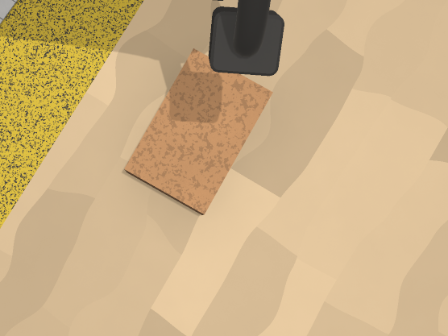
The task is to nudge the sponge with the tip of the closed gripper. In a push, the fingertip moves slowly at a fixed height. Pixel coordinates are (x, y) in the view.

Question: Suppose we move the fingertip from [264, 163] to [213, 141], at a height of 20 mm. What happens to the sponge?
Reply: It slides along with almost no turn.
